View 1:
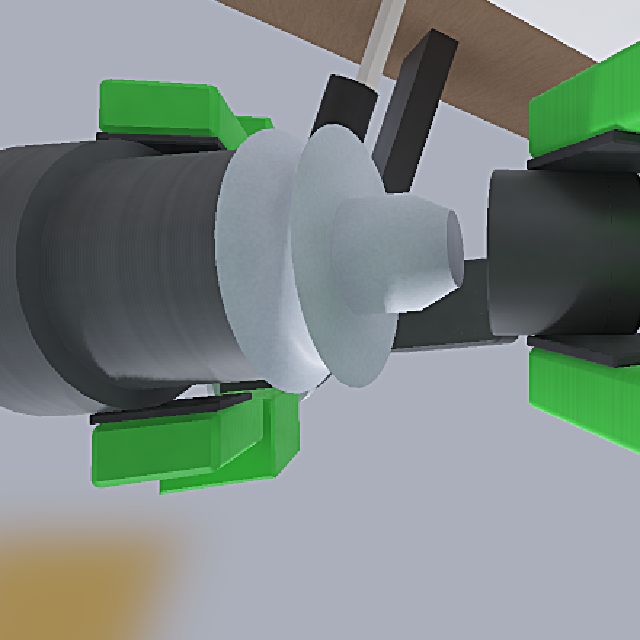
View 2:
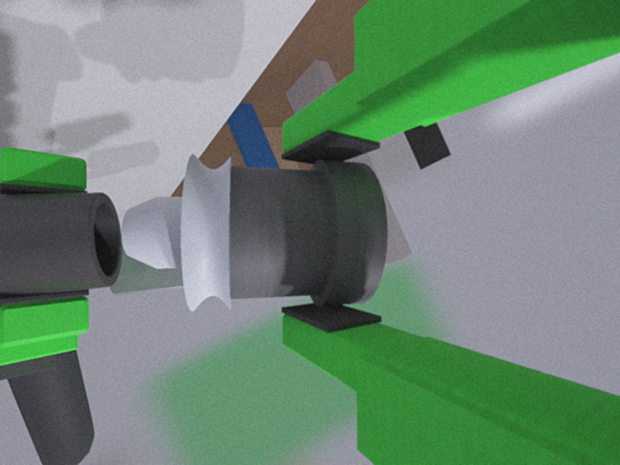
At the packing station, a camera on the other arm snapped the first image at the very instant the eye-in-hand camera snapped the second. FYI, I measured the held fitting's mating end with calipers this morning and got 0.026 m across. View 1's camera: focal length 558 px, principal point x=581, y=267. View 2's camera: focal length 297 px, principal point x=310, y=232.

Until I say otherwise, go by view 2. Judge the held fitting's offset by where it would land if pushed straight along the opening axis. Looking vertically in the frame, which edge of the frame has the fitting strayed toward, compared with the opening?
The top edge
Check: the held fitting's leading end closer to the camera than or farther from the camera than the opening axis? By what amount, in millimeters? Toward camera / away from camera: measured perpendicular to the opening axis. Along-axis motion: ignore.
6.3 mm closer
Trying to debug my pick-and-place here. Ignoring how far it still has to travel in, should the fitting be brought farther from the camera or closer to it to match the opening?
Farther
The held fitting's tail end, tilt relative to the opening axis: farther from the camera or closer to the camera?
Closer
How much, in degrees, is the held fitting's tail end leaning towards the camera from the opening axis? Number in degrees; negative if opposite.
5
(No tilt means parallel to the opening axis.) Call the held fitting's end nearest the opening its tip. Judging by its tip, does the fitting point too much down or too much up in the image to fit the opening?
up
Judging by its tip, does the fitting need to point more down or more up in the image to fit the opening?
down
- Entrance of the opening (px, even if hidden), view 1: x=493, y=252
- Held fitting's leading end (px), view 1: x=455, y=248
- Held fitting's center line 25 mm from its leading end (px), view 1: x=342, y=257
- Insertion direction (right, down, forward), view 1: [1.00, 0.00, 0.08]
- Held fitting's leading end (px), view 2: x=130, y=232
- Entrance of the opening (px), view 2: x=108, y=239
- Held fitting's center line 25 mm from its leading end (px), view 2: x=205, y=232
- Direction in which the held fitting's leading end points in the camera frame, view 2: [-0.97, 0.00, -0.23]
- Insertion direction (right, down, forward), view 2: [-0.95, 0.07, -0.31]
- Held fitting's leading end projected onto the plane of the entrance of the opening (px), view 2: x=101, y=234
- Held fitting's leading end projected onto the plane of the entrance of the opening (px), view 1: x=496, y=248
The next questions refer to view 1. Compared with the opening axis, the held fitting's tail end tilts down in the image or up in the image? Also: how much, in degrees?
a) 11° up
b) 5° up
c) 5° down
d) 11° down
c
